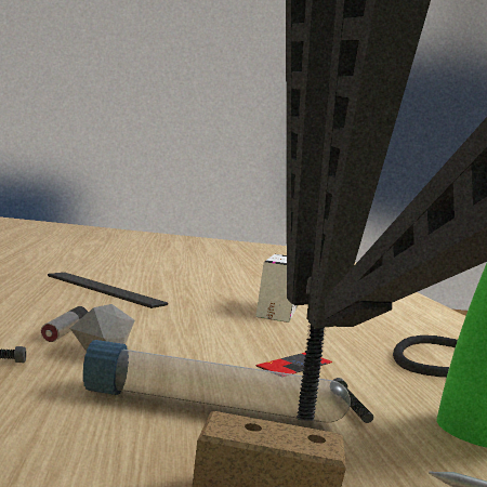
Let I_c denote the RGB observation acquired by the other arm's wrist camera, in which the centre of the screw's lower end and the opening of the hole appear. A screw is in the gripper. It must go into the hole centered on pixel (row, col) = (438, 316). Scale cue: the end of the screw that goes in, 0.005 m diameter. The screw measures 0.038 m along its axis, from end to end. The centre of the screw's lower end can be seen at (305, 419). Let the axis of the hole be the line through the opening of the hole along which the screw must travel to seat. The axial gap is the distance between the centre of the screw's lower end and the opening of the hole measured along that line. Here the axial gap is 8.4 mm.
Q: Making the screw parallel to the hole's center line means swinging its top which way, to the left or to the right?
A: right

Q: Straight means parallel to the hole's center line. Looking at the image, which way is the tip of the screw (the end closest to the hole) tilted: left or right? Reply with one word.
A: right

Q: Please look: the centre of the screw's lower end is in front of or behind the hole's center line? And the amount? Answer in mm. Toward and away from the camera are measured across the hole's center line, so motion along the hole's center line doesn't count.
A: 7.0 mm in front

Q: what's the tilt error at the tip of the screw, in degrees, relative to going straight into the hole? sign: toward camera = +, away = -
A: +10.1°

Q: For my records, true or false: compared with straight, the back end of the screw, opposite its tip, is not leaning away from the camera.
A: False
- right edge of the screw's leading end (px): (314, 420)
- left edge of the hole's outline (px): (307, 437)
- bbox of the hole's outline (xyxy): [307, 434, 325, 443]
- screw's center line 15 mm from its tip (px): (312, 365)
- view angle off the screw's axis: 76.5°
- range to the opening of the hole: 15.4 cm
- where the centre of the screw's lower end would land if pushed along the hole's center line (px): (299, 446)
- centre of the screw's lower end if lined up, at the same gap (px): (322, 412)
